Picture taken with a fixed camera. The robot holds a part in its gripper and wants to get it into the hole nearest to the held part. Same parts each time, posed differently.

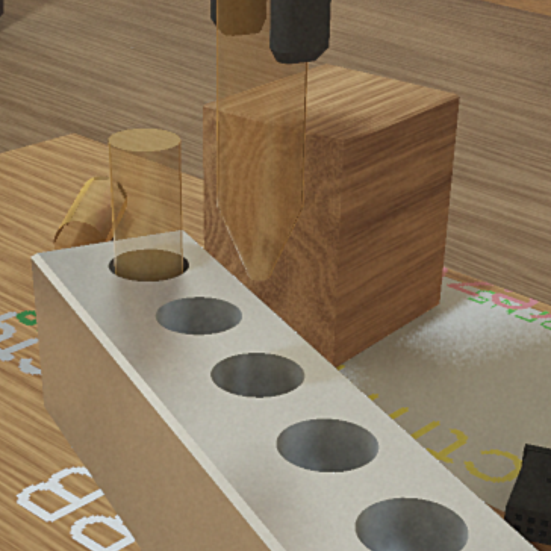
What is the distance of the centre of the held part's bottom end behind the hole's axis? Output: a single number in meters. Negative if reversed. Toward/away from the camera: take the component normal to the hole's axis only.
0.0000
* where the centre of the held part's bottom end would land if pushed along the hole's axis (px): x=257, y=374
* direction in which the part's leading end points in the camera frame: [-0.03, 0.85, 0.53]

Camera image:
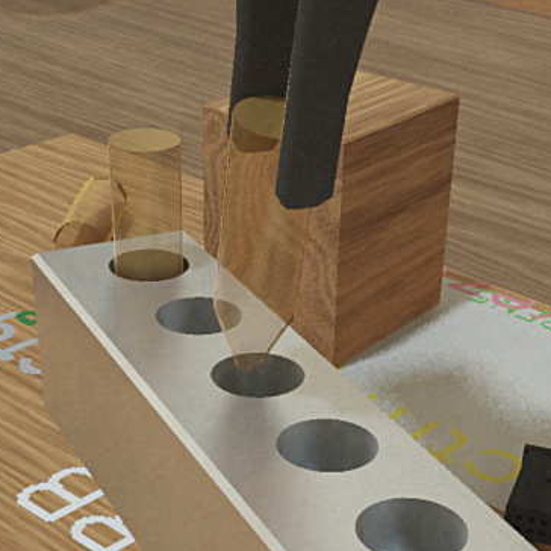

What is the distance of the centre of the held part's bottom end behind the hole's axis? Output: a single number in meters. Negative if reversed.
0.0012
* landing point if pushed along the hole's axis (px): x=247, y=371
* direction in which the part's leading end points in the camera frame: [-0.13, 0.74, 0.66]
